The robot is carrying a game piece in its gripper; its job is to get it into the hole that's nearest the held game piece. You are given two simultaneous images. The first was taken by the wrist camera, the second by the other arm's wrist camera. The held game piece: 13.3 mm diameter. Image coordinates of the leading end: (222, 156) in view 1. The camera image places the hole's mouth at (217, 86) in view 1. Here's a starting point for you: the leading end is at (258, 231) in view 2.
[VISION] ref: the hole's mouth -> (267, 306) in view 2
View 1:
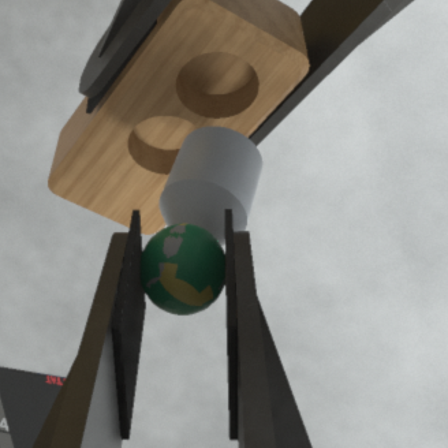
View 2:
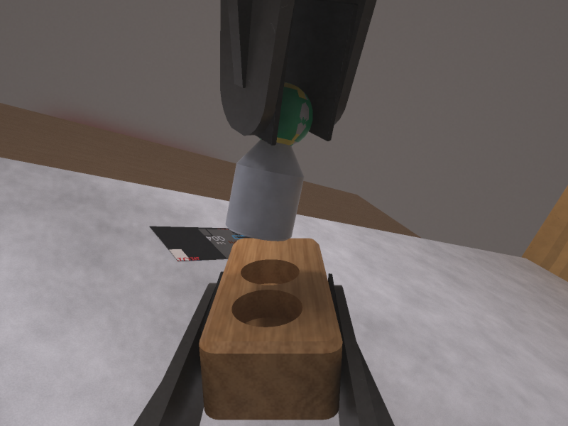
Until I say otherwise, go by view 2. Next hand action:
Swing the game piece's tail end 12.1 degrees left and 7.2 degrees towards the camera, pivoting on its leading end. Move the game piece 1.5 mm right and 1.4 mm towards the camera. Then guide it straight in.
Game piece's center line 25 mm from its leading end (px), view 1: (178, 281)
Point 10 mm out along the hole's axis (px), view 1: (217, 123)
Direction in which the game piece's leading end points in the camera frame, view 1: [0.27, -0.57, 0.78]
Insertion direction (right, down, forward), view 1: [0.02, -0.59, 0.81]
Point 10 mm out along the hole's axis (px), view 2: (266, 262)
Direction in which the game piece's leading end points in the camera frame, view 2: [-0.20, 0.97, 0.15]
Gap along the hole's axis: 15.9 mm
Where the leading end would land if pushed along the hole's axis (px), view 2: (259, 303)
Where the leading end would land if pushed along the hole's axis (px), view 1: (220, 95)
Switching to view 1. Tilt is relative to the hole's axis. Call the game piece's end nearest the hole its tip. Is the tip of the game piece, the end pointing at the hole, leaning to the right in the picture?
Yes
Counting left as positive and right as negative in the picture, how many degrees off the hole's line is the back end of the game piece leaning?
14.0°
